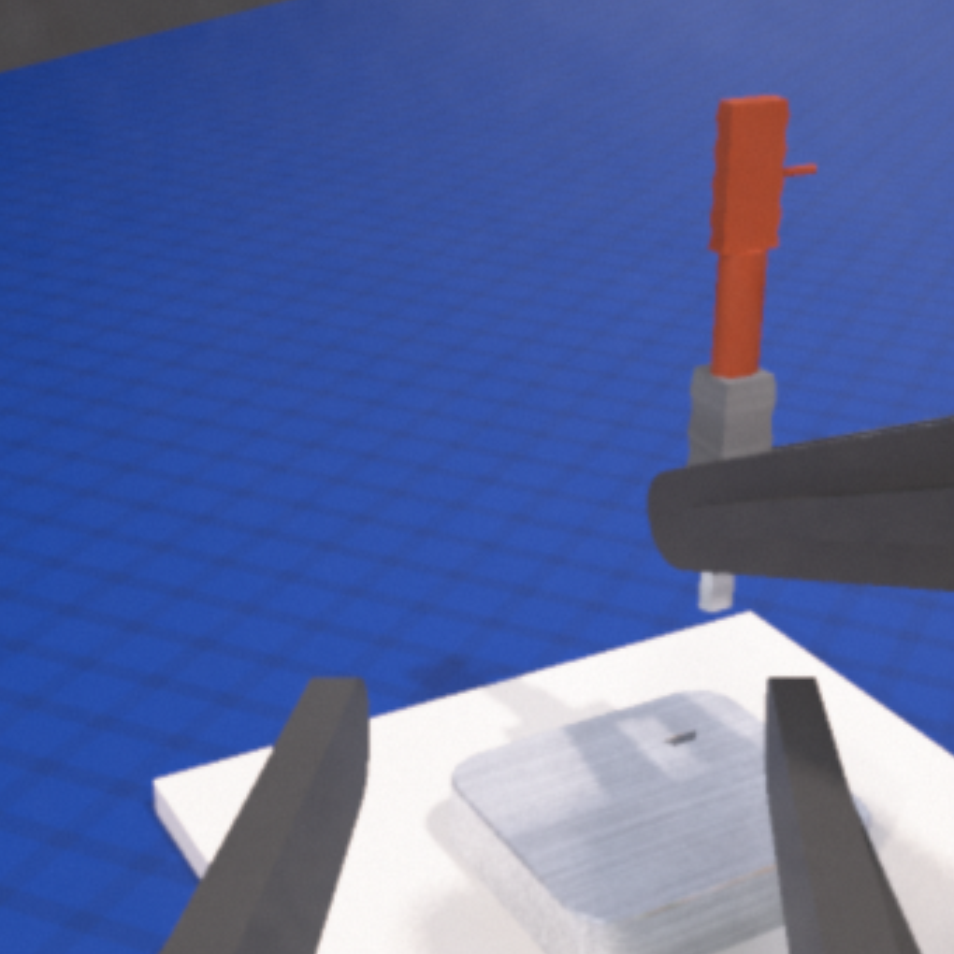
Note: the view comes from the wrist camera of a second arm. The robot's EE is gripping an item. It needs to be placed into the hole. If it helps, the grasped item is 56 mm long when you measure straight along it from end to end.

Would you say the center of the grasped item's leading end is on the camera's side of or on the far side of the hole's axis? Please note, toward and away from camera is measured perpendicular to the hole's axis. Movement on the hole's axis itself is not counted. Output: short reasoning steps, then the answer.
Tip at [717, 607], hole at [681, 738]
Gap along the axis ≈ 19.4 mm
Pushed straight in, it lands at [707, 753]
Its miss has a component of 12.4 px towards the camera
Scale that way ≈ 4.61 px/mm
Offset = 12.4 / 4.61 = 2.7 mm
So: Camera's side
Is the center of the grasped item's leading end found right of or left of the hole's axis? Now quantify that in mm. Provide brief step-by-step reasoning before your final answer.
Tip at [717, 607], hole at [681, 738]
Gap along the axis ≈ 19.4 mm
Pushed straight in, it lands at [707, 753]
Its miss has a component of 26.4 px right
Scale that way ≈ 8.47 px/mm
Offset = 26.4 / 8.47 = 3.1 mm
So: 3.1 mm right
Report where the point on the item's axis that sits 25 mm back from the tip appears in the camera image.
[732, 399]
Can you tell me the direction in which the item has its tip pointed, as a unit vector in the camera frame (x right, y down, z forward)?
[-0.04, 0.89, 0.45]
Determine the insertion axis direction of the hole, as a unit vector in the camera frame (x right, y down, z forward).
[-0.04, 0.89, 0.45]
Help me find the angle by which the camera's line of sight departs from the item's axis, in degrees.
62
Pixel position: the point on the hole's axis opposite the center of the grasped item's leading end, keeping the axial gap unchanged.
[690, 594]
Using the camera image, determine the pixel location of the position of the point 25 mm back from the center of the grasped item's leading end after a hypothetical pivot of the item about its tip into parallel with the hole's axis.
[732, 399]
